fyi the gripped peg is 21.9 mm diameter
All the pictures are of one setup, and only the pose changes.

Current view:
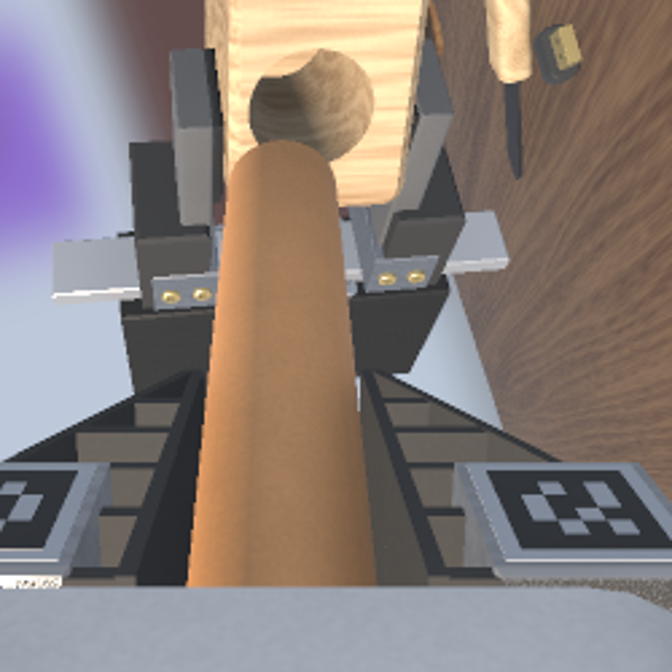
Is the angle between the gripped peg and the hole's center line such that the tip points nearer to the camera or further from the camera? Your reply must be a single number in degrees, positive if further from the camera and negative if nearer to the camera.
4
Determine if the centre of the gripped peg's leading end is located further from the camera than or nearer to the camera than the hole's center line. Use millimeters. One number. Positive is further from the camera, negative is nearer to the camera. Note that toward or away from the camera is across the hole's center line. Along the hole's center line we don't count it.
10.9
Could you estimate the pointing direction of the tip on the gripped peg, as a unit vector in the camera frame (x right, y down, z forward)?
[0.00, -0.57, 0.82]

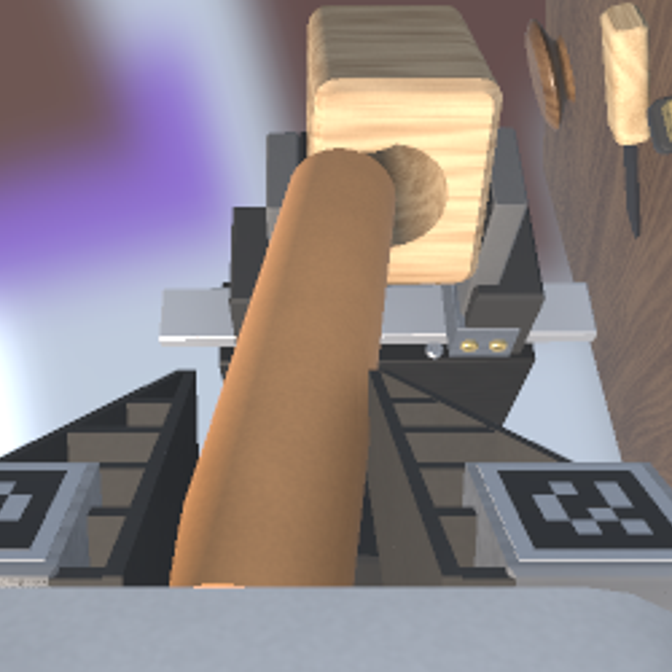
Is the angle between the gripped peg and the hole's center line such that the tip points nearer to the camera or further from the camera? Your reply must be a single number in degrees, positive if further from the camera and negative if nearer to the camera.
2
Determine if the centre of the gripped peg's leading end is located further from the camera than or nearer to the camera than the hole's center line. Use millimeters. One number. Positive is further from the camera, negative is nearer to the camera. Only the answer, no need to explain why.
-8.2
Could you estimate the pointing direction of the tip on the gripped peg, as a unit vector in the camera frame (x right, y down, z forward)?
[0.16, -0.54, 0.83]

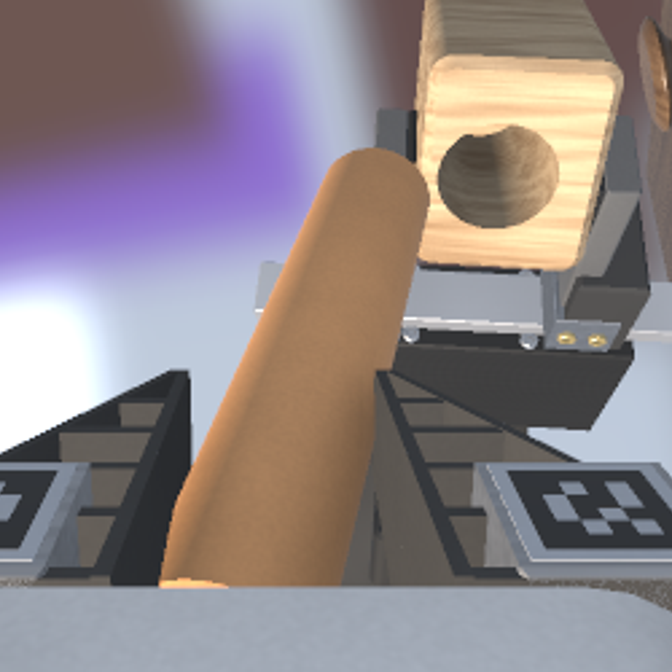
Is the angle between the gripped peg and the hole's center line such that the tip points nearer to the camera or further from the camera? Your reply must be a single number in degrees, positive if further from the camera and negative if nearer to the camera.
2
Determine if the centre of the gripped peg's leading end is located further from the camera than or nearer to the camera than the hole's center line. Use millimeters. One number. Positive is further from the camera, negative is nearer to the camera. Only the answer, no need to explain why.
-6.8
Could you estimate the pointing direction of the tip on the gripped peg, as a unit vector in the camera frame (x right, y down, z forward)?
[0.25, -0.54, 0.80]

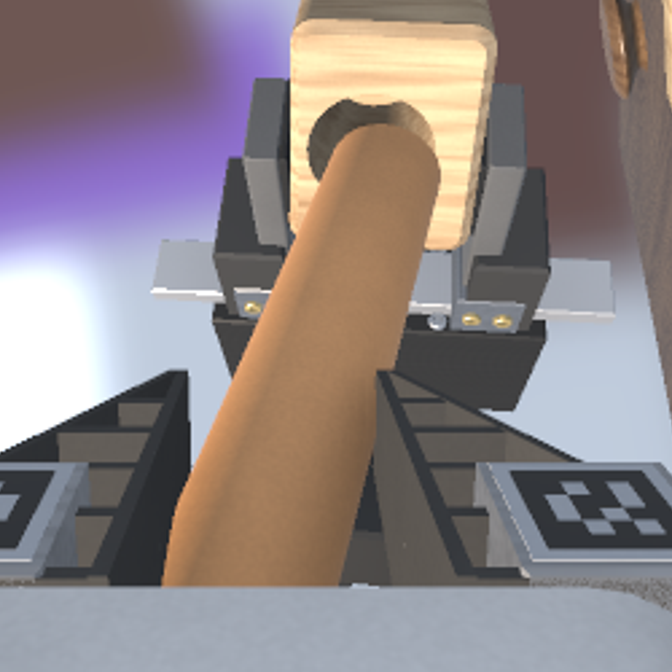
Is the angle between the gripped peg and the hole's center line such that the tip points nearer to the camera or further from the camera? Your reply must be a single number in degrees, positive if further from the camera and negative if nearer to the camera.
-3
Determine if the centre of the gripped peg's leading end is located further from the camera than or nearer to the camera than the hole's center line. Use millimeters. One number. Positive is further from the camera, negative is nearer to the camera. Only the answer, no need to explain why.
1.7
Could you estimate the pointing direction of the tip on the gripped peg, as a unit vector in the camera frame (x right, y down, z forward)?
[0.27, -0.61, 0.75]

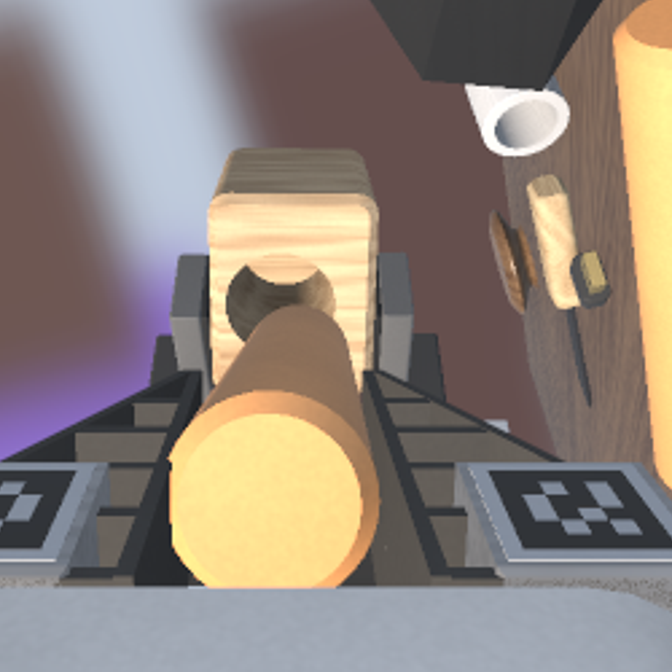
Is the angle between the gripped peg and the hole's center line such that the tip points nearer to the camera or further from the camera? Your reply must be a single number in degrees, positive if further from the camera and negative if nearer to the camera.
18
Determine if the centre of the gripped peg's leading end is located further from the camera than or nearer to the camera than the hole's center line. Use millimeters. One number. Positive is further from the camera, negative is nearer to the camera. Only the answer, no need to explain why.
4.8
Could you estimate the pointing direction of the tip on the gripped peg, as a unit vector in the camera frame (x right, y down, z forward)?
[0.05, -0.03, 1.00]

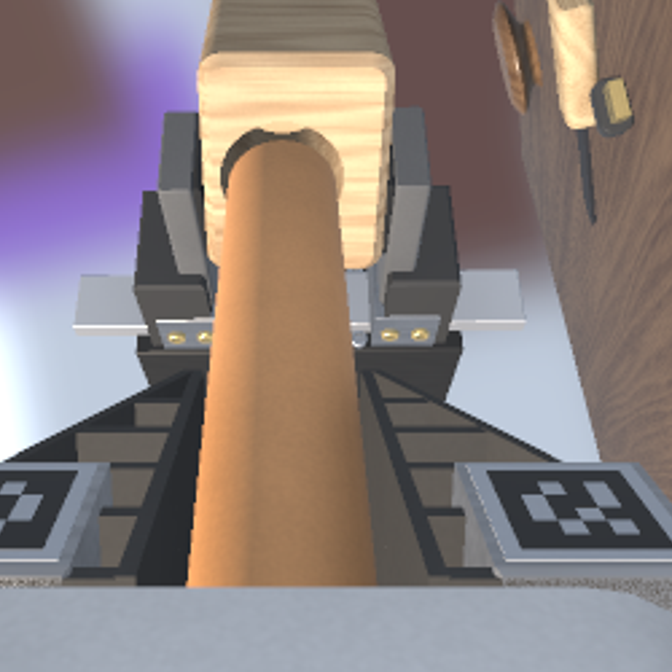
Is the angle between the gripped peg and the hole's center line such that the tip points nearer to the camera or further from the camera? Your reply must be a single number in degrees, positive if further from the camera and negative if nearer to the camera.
0
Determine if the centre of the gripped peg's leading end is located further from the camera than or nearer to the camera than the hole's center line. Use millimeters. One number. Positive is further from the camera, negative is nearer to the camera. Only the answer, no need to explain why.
0.0
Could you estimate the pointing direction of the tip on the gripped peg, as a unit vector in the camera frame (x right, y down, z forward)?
[0.00, -0.57, 0.82]

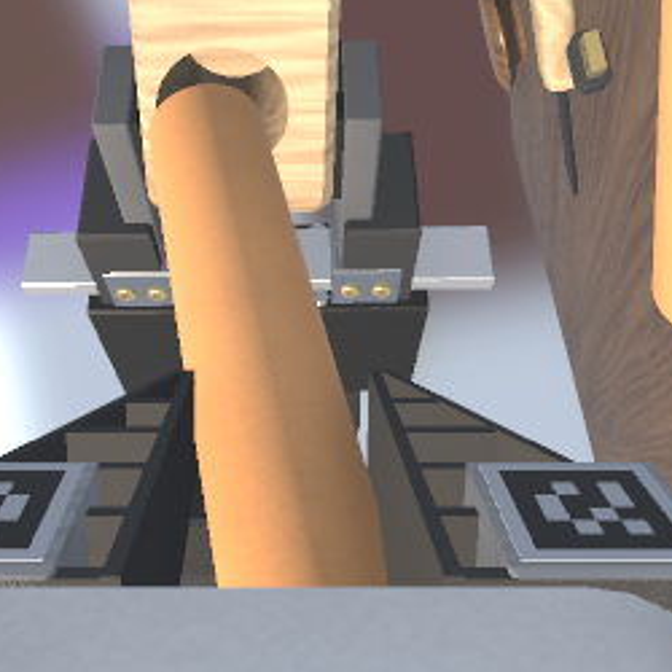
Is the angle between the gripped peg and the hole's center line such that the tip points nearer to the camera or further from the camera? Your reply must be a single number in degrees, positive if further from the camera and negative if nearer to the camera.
-11
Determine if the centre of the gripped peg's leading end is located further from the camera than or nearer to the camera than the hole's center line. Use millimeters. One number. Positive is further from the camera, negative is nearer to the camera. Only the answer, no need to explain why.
2.4
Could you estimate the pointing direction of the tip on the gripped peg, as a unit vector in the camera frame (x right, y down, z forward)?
[-0.20, -0.72, 0.66]
